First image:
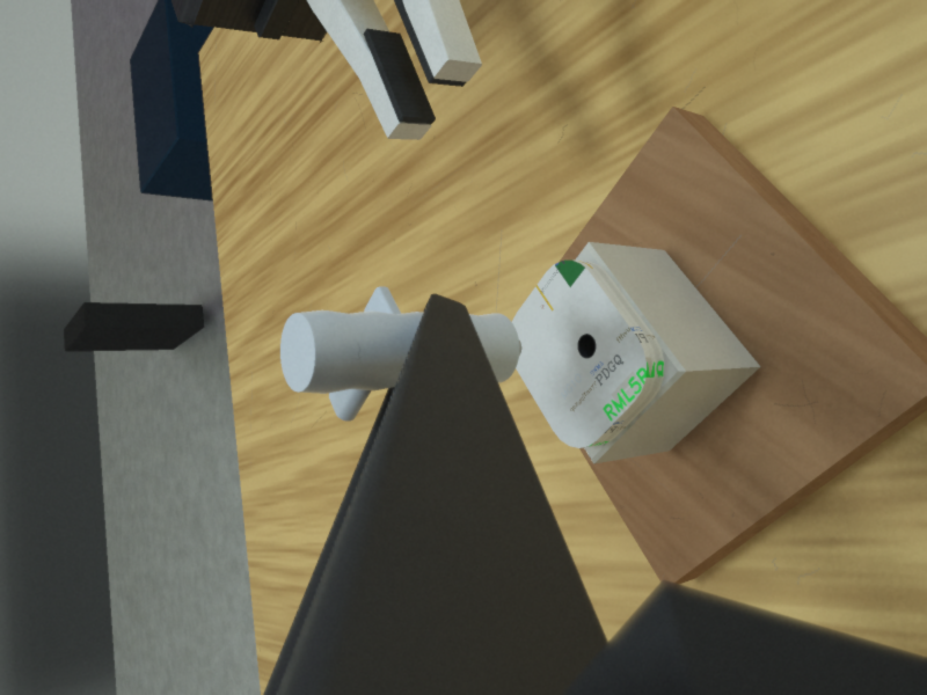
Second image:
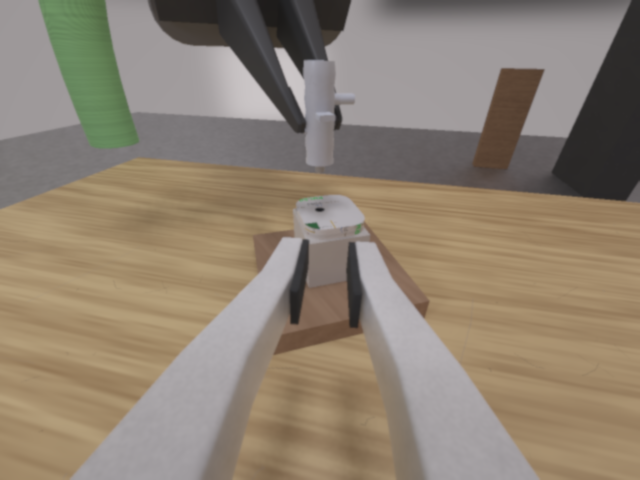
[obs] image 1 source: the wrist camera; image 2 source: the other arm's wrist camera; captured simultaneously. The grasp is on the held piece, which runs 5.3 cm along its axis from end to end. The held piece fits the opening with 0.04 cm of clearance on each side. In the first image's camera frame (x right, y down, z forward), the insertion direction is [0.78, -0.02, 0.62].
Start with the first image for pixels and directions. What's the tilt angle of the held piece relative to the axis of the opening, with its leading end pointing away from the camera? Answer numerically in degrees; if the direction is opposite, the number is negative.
0

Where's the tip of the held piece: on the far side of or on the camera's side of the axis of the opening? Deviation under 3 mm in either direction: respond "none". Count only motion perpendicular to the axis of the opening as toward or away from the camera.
none
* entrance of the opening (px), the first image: (586,346)
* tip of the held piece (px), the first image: (514,347)
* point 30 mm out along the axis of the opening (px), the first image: (494,348)
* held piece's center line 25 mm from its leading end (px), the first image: (423,349)
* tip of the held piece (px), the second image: (319,171)
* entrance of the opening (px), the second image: (319,209)
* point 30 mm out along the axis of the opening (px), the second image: (319,161)
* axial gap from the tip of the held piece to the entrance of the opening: 24.1 mm
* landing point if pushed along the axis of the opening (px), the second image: (319,209)
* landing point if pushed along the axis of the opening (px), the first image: (586,346)
